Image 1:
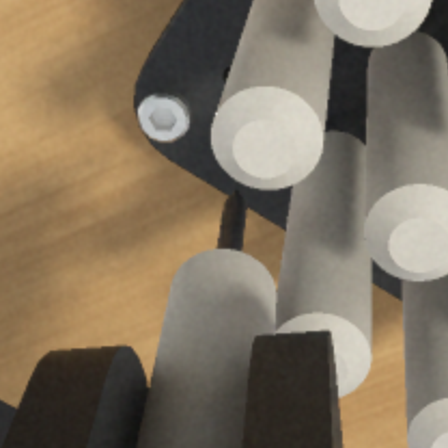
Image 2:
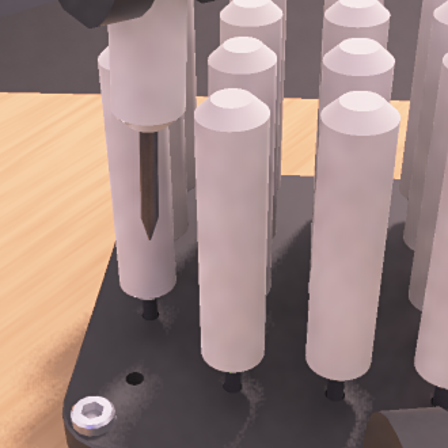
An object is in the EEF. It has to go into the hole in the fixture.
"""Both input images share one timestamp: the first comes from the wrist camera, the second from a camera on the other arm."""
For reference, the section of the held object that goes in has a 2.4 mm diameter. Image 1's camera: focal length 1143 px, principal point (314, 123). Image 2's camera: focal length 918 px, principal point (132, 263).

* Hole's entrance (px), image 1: (234, 76)
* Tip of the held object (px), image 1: (237, 191)
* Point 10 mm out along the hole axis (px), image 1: (224, 108)
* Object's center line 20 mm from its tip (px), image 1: (223, 298)
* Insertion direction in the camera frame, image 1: [0.05, -0.40, 0.92]
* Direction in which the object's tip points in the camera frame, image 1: [0.00, -0.40, 0.92]
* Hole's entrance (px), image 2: (134, 378)
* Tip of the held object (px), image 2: (149, 239)
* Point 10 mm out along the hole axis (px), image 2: (130, 329)
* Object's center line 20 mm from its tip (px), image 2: (148, 104)
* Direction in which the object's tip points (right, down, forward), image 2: [0.02, 0.81, 0.59]
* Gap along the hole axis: 26.5 mm
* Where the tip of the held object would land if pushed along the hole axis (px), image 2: (159, 380)
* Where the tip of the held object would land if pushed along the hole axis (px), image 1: (261, 92)

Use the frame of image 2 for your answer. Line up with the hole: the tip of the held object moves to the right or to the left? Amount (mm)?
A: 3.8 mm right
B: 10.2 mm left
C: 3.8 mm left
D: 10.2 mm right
C

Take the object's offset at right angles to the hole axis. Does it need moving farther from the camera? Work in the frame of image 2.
Yes.

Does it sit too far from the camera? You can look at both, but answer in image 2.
No.

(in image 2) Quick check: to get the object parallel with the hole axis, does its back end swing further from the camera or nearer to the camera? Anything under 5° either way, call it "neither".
neither

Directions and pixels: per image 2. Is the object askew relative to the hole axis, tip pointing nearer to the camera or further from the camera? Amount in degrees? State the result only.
0.9° nearer

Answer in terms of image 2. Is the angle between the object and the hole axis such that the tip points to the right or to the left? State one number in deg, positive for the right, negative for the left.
-2.8
